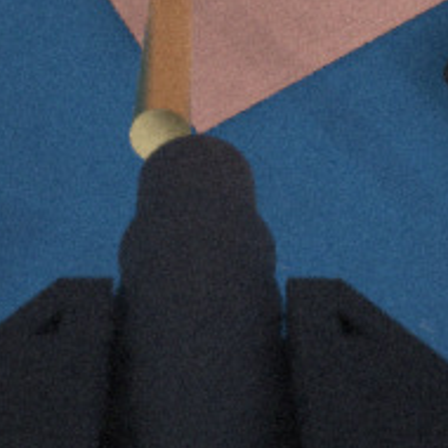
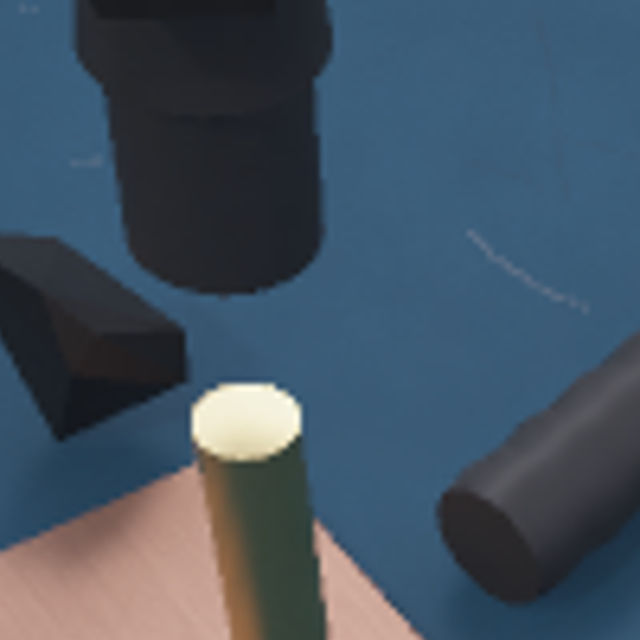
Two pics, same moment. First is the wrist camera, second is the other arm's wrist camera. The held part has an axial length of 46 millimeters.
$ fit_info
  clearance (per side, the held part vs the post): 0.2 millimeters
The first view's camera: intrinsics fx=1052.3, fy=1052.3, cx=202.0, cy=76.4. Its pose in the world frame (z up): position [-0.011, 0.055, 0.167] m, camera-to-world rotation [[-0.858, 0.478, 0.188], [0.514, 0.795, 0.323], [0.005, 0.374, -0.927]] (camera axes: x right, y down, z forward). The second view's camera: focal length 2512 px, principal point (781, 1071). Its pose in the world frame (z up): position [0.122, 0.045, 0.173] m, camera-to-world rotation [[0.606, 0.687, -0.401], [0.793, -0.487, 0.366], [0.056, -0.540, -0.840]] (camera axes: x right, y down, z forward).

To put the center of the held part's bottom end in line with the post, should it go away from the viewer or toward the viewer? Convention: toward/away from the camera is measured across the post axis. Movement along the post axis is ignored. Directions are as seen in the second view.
toward
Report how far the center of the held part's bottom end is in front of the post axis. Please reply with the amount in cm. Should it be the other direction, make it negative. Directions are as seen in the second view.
-0.37
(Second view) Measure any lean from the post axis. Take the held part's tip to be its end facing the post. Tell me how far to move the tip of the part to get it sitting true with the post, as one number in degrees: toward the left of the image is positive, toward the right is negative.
-2.3°
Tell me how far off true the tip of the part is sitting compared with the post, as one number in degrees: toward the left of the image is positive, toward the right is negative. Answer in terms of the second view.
2.3°
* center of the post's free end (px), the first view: (160, 136)
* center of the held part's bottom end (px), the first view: (196, 184)
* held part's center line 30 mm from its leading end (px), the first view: (199, 403)
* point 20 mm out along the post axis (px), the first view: (153, 234)
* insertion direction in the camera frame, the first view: [0.00, -0.37, 0.93]
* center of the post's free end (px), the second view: (245, 421)
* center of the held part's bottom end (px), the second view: (225, 234)
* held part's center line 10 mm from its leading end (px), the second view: (208, 78)
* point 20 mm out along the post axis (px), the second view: (198, 132)
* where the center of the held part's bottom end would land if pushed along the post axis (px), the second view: (248, 377)
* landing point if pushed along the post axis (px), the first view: (196, 137)
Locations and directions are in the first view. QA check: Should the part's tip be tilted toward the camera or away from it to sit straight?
The tip should be tilted 2.3° away from the camera.
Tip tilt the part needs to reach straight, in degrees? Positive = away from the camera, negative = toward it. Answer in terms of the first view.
+2.3°
